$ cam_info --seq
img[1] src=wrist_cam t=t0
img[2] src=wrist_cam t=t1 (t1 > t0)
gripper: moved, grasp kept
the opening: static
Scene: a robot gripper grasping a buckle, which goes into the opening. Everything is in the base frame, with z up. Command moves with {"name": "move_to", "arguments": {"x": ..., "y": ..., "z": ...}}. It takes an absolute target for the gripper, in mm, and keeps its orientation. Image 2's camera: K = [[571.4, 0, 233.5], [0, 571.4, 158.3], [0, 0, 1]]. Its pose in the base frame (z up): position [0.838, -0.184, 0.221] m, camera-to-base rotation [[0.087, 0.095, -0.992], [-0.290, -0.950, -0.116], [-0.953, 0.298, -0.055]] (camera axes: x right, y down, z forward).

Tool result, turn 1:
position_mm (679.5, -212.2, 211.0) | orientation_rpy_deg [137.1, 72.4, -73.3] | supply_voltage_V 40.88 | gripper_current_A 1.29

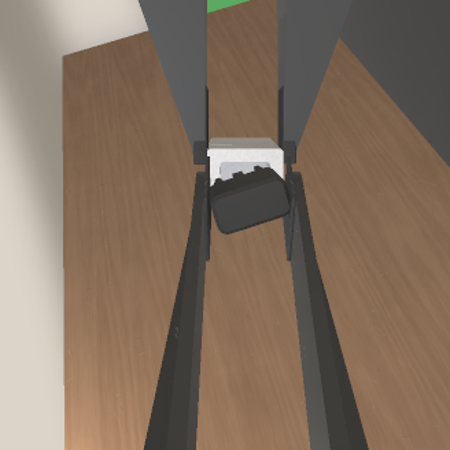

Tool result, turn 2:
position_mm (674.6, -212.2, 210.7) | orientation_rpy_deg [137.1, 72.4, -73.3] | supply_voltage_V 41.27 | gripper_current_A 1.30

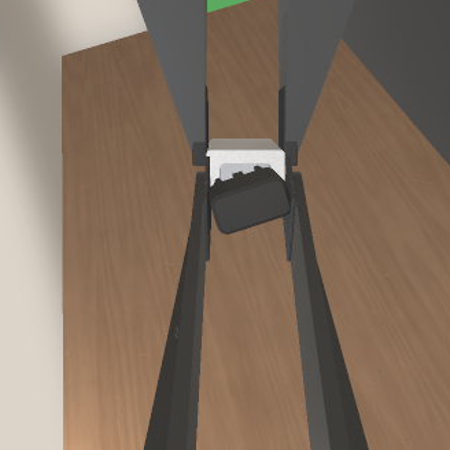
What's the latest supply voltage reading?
41.27 V
